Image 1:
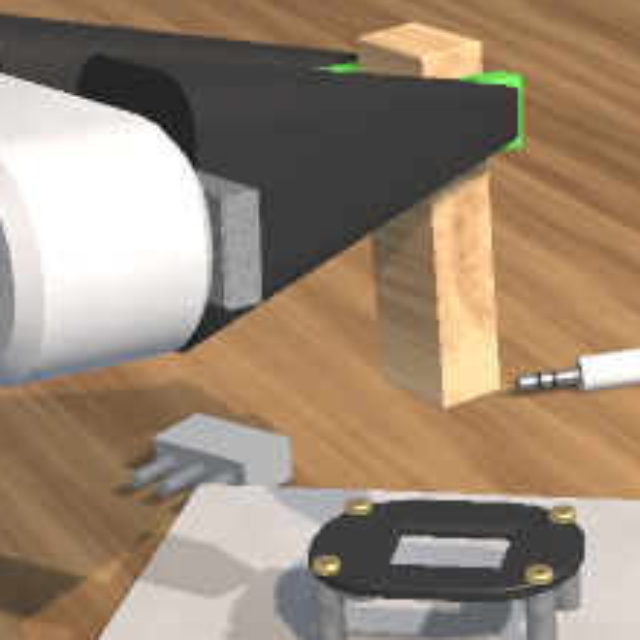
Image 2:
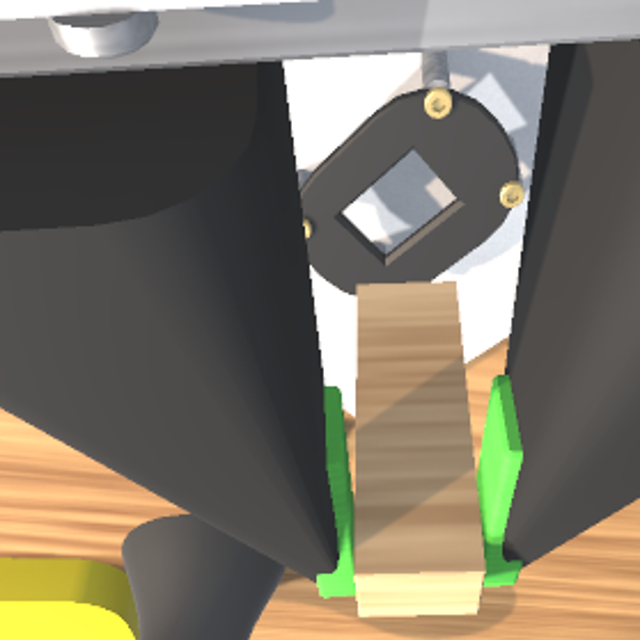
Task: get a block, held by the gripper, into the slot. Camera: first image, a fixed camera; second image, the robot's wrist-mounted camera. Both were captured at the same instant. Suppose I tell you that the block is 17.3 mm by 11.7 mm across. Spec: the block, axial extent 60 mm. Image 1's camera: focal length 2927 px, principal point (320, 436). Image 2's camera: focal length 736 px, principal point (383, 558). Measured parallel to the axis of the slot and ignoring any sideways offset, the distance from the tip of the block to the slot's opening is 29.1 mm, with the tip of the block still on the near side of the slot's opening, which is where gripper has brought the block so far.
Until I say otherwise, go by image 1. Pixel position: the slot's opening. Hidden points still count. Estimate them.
(449, 544)

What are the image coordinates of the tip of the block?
(440, 385)

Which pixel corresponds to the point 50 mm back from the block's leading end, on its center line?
(422, 98)

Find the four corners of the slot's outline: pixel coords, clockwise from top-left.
(401, 524), (513, 529), (497, 565), (384, 560)

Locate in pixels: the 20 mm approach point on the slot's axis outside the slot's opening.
(442, 437)

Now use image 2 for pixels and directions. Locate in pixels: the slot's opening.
(398, 210)

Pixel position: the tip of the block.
(406, 308)

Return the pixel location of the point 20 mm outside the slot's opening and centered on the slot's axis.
(401, 273)

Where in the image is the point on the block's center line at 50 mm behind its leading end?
(416, 537)

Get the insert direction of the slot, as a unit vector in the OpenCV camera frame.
[-0.01, -0.85, 0.53]

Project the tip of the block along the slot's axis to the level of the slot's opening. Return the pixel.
(402, 213)

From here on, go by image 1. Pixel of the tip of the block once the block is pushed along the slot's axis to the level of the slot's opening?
(450, 541)

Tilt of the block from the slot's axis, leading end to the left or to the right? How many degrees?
0 degrees

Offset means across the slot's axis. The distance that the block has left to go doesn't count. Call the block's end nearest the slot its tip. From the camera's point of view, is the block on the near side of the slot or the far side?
The far side.

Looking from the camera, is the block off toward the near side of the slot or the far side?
Far side

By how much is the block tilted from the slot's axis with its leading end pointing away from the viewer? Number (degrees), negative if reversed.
0

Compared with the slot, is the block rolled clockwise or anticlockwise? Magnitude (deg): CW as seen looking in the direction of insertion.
clockwise, 41 degrees

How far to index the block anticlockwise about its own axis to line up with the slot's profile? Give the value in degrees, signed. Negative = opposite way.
41

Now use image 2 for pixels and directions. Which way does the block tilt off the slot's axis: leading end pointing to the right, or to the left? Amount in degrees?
0 degrees
